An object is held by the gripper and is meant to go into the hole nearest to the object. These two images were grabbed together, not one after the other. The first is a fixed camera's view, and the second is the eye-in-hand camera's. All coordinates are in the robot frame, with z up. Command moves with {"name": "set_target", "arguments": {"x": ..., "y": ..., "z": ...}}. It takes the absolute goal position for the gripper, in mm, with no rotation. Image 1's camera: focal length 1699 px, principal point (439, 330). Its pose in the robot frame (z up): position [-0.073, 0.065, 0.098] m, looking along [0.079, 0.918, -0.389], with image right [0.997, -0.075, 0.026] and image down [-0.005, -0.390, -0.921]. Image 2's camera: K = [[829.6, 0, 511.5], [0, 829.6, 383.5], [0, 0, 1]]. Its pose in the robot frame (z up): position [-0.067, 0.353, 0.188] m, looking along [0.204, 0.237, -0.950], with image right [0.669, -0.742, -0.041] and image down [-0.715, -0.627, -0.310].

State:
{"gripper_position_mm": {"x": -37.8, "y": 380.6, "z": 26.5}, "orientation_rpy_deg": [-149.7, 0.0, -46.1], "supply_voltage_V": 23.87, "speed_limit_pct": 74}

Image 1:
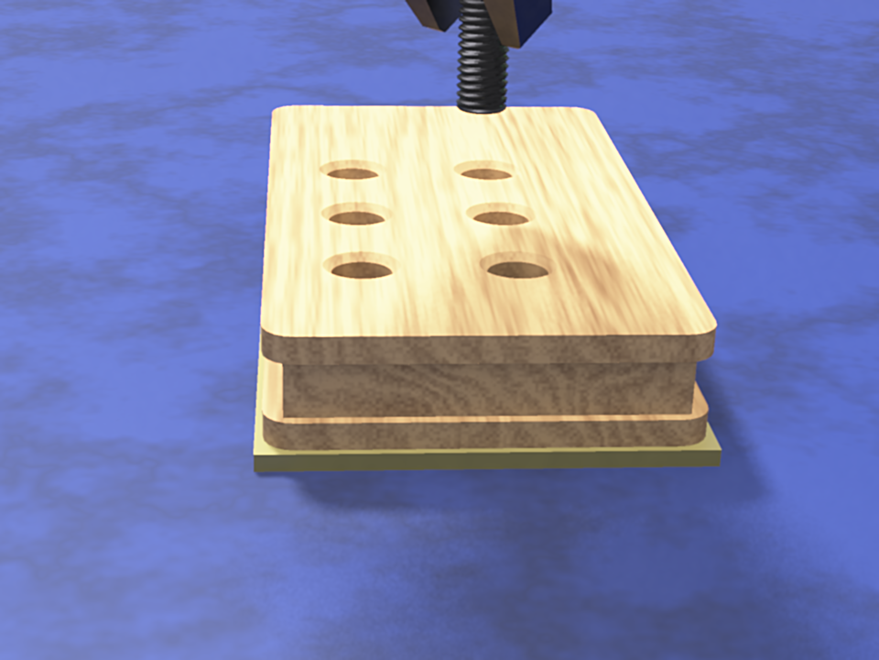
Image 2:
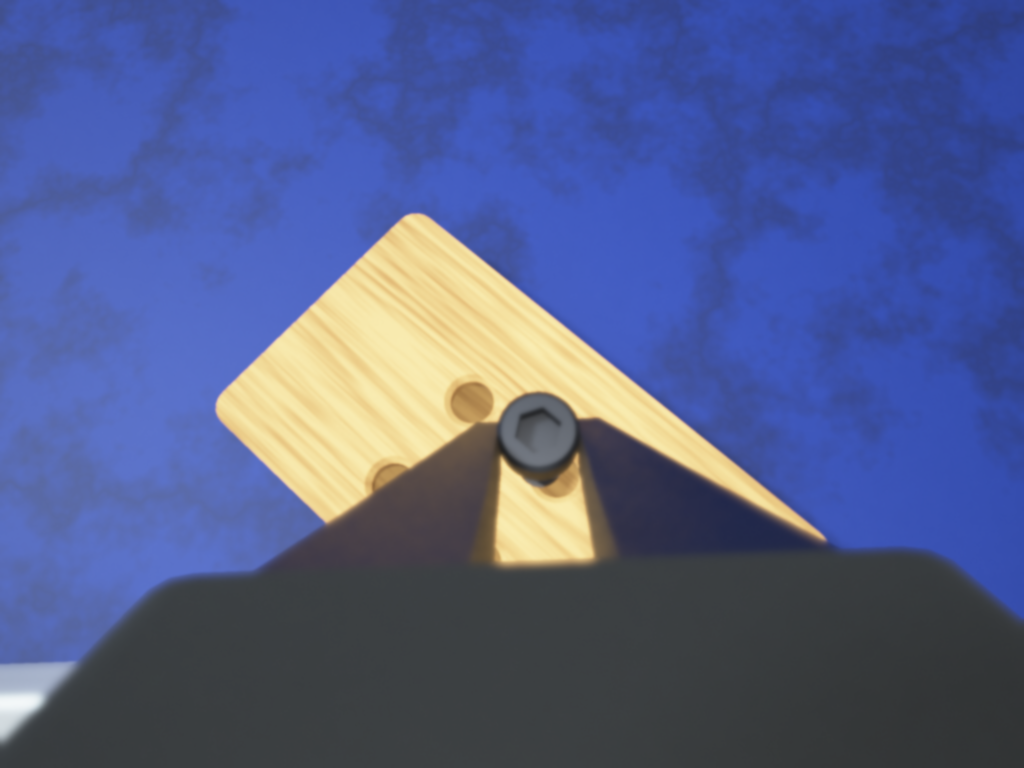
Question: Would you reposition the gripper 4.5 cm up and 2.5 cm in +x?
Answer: {"name": "set_target", "arguments": {"x": -12.8, "y": 380.6, "z": 71.5}}
